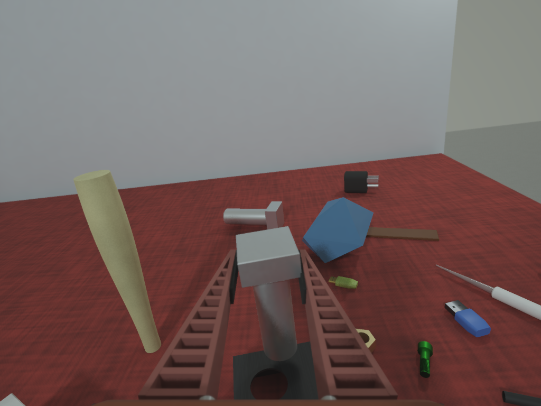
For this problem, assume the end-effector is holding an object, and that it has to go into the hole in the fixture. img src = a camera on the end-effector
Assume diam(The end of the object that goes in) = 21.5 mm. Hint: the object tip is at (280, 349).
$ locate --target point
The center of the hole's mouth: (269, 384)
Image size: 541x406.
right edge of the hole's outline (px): (287, 381)
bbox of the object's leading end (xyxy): [267, 338, 294, 360]
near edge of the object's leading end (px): (282, 360)
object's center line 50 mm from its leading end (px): (271, 285)
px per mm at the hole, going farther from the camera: 1.5
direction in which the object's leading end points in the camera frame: [0.12, 0.91, 0.38]
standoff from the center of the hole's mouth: 10.4 mm
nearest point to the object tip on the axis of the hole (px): (266, 372)
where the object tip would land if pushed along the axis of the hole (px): (282, 360)
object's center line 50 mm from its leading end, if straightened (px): (271, 285)

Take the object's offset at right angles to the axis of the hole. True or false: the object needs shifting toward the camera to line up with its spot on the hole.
True

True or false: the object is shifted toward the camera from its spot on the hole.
False

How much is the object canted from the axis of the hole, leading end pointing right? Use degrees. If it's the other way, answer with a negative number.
0
